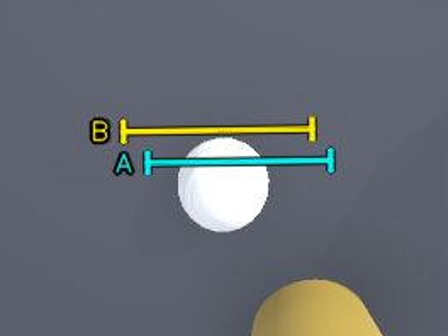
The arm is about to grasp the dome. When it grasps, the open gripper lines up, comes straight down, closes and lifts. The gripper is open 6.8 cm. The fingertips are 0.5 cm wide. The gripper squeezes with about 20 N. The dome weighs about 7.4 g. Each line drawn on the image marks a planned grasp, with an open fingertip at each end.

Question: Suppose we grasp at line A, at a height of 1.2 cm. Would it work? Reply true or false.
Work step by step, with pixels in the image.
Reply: Open fingertips: (147, 162) and (330, 160)
Way in: clear.
The fingers overlap it by 0.3 cm from their tips.
They only catch its edge, so the first finger pushes it aside.
Answer: false
